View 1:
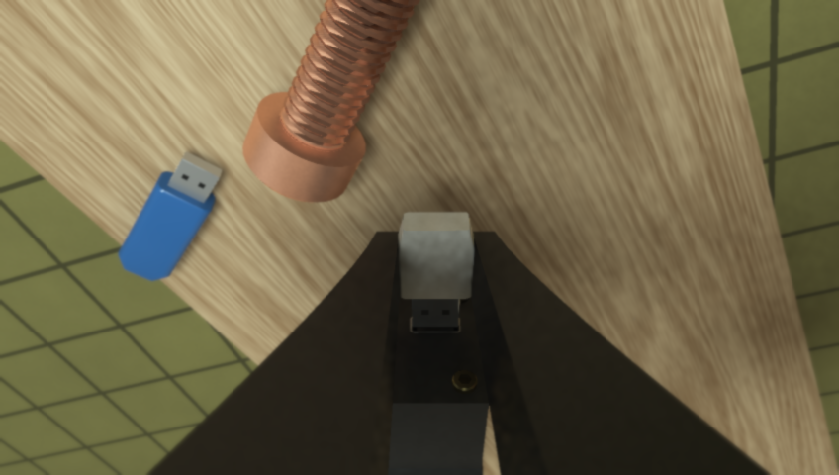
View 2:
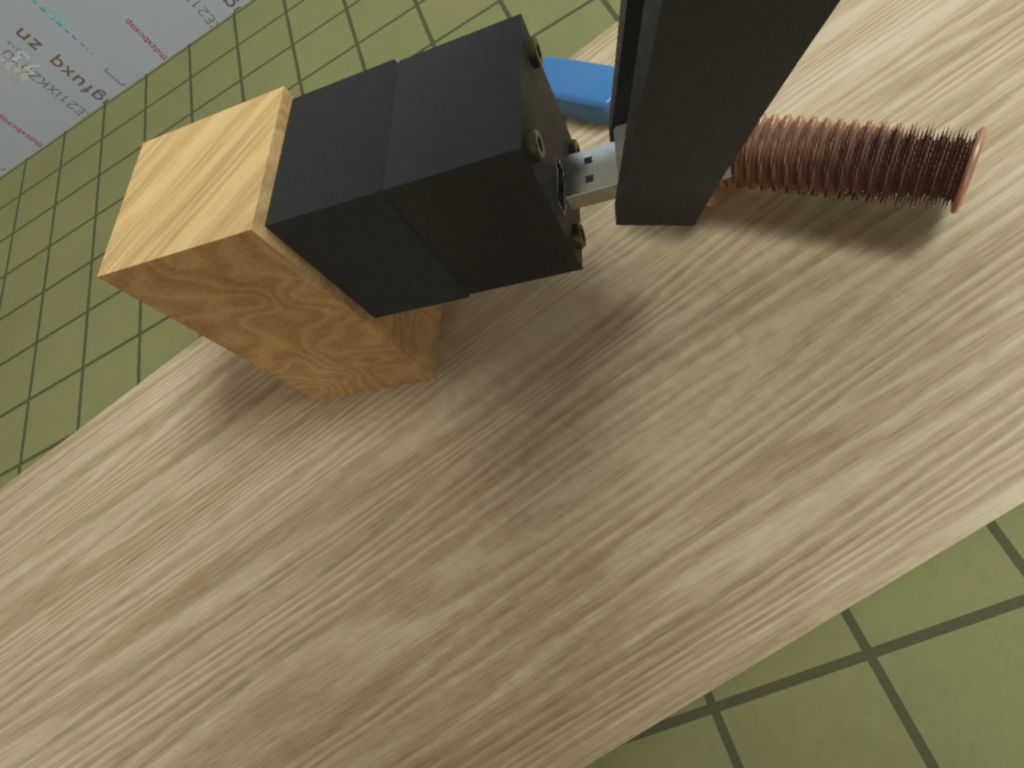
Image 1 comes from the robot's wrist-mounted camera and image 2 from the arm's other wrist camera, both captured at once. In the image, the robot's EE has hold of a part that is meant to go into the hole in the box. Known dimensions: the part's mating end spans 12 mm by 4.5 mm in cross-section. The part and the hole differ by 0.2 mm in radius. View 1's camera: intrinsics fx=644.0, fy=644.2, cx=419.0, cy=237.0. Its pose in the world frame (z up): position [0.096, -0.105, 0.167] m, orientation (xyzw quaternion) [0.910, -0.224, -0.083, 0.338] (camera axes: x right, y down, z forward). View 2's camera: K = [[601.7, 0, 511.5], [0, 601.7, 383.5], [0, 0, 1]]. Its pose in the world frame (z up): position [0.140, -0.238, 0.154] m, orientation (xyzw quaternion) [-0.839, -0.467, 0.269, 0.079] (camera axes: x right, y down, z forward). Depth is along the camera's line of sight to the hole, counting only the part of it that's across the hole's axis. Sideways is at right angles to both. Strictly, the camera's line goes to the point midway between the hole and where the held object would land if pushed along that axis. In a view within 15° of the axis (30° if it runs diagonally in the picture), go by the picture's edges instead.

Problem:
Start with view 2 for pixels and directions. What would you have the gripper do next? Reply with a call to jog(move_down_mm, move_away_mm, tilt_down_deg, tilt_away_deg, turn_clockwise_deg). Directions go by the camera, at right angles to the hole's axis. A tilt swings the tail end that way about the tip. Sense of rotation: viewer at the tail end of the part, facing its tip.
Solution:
jog(0.0, -0.1, 0, 0, 0)
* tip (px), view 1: (435, 320)
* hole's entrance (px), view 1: (435, 324)
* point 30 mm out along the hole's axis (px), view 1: (436, 238)
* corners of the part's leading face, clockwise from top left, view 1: (412, 314), (457, 314), (458, 327), (412, 327)
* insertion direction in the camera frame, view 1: [0.00, 0.76, 0.65]
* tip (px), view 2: (566, 183)
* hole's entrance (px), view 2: (560, 185)
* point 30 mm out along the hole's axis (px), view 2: (699, 146)
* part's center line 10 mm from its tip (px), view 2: (610, 171)
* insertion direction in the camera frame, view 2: [-0.93, 0.15, 0.35]
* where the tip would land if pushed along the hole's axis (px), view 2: (560, 185)
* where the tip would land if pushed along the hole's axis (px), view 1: (435, 324)
